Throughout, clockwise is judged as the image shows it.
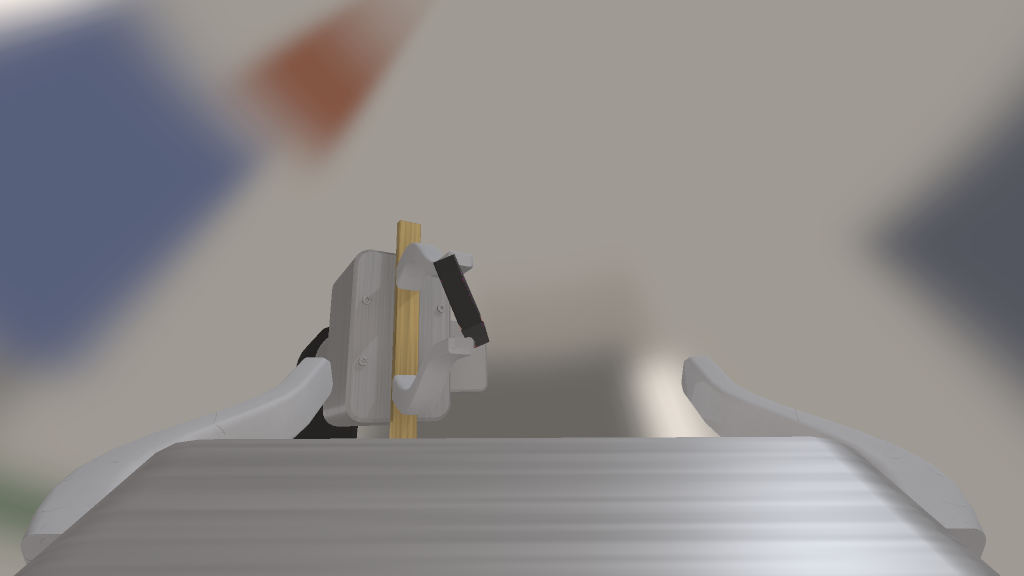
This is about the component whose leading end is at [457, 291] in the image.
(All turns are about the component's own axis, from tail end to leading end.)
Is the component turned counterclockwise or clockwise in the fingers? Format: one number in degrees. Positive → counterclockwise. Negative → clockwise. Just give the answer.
21

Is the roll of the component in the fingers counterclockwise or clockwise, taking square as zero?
Counterclockwise
